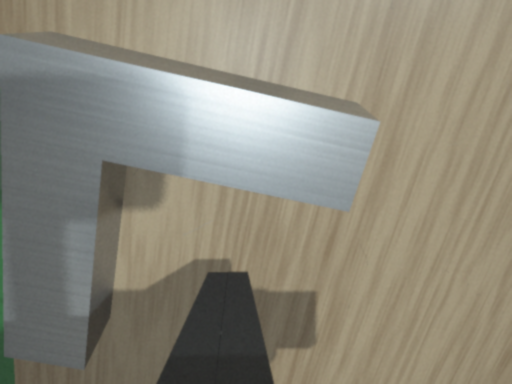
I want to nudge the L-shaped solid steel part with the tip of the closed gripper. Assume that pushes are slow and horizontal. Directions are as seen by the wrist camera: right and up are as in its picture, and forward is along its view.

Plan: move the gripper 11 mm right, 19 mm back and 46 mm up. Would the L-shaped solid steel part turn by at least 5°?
Yes

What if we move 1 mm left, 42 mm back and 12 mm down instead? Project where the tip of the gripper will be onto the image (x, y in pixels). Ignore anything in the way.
[211, 382]
